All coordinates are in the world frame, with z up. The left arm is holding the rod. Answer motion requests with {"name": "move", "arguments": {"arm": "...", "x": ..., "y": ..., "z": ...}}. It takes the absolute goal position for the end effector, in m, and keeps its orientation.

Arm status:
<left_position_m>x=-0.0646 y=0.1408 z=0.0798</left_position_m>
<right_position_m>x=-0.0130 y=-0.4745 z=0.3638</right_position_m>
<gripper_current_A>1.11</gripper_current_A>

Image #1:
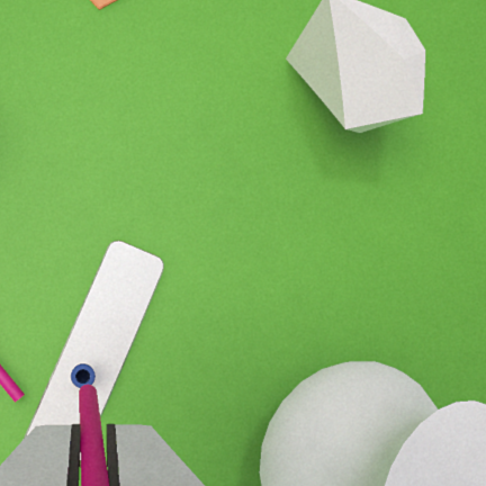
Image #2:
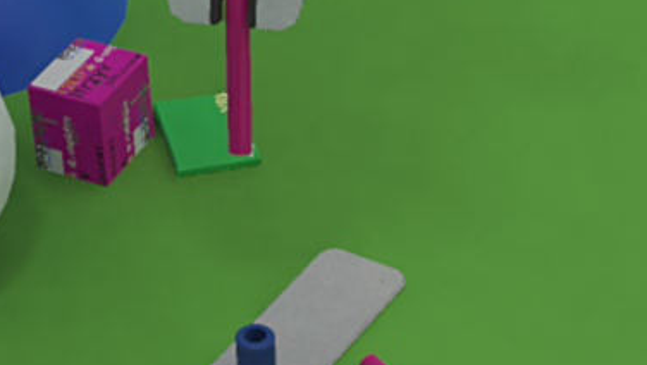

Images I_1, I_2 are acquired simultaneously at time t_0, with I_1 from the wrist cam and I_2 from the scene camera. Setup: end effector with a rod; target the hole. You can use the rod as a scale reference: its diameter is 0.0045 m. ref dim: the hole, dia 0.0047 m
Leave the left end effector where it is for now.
{"name": "move", "arguments": {"arm": "left", "x": -0.0646, "y": 0.1408, "z": 0.0798}}
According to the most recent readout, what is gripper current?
1.11 A
